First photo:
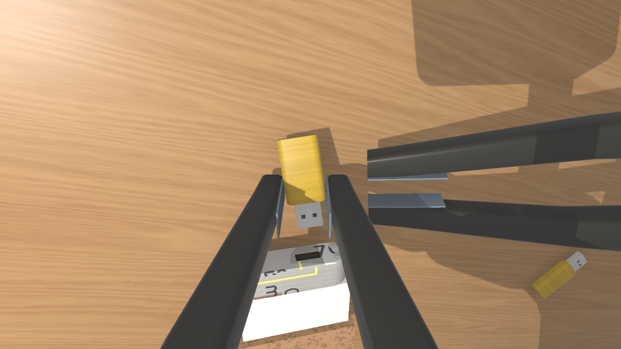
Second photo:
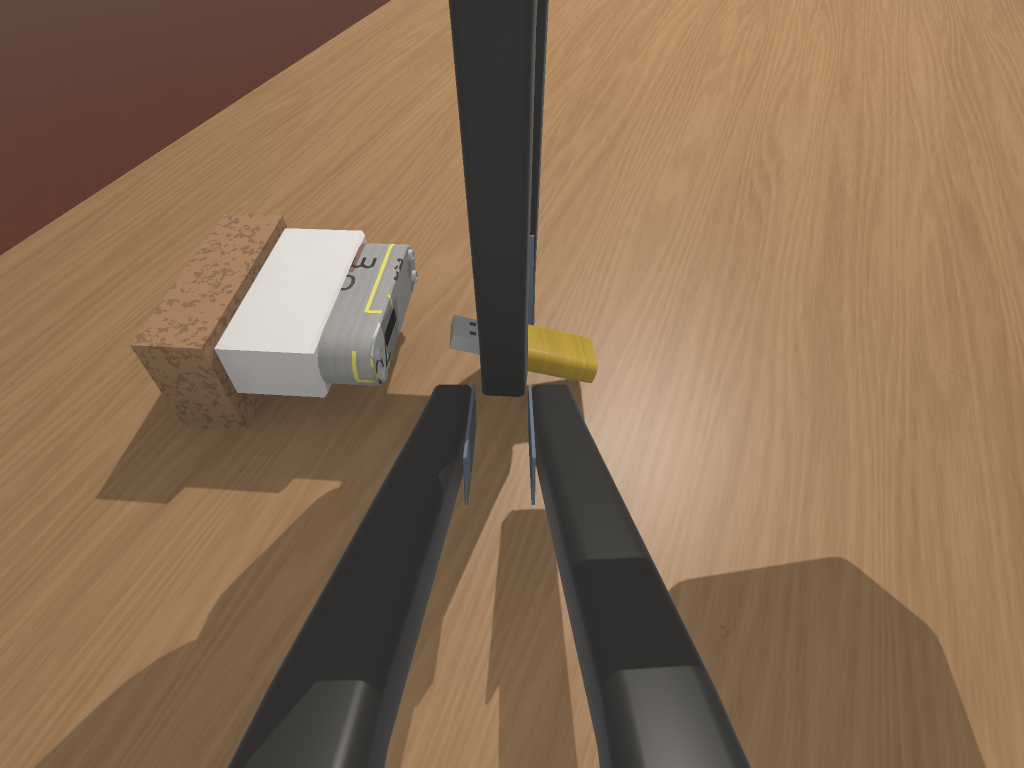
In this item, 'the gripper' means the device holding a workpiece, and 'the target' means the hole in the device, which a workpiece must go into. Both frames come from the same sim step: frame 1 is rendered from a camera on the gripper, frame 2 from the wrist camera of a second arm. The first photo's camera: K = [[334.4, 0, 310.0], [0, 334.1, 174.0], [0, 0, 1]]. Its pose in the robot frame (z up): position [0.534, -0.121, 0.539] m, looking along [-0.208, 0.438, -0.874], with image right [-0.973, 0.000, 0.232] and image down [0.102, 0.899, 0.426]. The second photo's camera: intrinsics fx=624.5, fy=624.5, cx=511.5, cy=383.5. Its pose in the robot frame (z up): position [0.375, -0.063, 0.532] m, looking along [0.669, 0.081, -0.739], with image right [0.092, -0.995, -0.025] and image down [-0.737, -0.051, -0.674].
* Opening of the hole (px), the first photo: (308, 256)
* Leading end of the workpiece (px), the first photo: (311, 225)
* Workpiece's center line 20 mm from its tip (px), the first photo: (304, 184)
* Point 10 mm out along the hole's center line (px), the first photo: (307, 239)
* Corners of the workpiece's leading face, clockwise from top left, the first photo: (298, 226), (323, 222), (323, 225), (298, 229)
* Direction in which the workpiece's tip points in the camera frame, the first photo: [0.15, 0.97, 0.17]
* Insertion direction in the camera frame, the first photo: [0.00, 0.90, 0.44]
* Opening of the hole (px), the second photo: (390, 327)
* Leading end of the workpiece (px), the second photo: (451, 331)
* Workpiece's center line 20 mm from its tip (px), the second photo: (518, 345)
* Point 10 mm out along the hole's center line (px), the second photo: (424, 328)
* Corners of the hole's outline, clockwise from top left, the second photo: (393, 306), (396, 319), (387, 348), (384, 335)
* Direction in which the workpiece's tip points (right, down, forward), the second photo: [-0.96, -0.19, -0.20]
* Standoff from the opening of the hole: 18.3 mm
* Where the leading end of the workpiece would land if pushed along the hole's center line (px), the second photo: (389, 328)
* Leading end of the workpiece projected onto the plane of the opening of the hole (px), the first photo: (311, 256)
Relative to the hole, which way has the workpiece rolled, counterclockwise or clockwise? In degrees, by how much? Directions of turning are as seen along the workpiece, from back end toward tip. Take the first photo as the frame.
13 deg clockwise
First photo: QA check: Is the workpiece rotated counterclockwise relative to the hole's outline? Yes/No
No
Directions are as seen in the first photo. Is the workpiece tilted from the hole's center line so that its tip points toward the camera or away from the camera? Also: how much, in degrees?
16 deg toward
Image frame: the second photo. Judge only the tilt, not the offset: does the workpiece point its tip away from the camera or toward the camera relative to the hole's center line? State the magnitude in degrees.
16 deg toward
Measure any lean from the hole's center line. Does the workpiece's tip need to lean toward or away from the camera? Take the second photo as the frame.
It needs to lean away from the camera.
